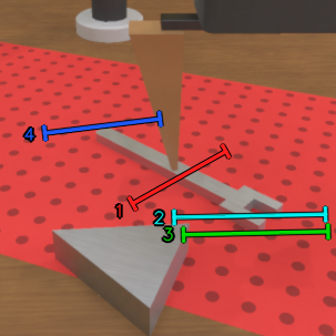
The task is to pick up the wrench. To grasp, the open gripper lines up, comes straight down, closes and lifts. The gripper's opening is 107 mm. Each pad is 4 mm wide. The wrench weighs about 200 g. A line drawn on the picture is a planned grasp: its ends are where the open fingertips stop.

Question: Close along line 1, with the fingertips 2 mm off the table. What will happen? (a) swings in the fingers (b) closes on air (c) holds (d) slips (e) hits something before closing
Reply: c
